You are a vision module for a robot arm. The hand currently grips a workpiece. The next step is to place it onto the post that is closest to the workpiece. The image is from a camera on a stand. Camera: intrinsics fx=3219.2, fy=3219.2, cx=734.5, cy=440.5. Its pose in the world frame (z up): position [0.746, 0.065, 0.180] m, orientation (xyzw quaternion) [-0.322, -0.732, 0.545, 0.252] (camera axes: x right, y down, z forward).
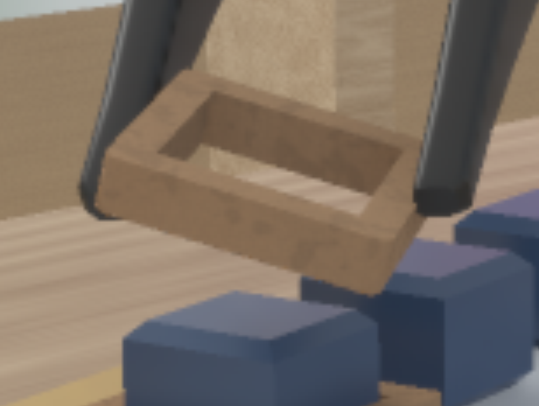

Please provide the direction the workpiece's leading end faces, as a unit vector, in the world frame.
[0.05, -0.29, -0.96]

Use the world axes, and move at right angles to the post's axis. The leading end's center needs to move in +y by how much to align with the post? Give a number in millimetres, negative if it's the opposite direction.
-5.3

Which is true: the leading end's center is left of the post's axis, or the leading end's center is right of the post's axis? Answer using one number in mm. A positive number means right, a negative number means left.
2.6

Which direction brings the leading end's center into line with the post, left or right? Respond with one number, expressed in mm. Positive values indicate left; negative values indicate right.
2.6

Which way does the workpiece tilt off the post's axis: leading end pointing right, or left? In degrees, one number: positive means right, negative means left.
-13.1

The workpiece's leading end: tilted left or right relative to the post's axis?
left

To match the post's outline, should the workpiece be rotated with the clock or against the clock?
with

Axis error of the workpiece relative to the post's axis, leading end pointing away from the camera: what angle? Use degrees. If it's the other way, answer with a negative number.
11.1

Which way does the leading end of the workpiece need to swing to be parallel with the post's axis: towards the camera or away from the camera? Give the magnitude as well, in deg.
towards, 11.1°

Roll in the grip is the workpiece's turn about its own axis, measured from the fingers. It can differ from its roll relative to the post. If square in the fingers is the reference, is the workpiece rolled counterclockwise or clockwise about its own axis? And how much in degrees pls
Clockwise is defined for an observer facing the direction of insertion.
clockwise, 1.2°

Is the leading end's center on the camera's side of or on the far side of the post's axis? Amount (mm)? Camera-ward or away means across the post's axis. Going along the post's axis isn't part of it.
camera's side, 4.8 mm

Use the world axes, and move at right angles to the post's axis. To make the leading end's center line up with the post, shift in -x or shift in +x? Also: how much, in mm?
-x, 1.1 mm

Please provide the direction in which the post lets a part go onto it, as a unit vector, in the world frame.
[0.00, 0.00, -1.00]

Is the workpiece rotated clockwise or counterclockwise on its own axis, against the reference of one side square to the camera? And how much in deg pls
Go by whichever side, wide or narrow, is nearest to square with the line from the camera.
clockwise, 9.7°
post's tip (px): (251,314)
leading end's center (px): (271,205)
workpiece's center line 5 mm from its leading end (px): (281,165)
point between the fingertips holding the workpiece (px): (271,204)
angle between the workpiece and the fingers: 70.6°
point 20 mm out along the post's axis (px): (247,144)
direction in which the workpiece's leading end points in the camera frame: [-0.27, 0.87, 0.41]

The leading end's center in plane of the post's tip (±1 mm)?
no
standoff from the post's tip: 13.8 mm
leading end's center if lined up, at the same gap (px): (248,197)
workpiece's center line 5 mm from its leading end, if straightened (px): (270,162)
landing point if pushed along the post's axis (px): (274,324)
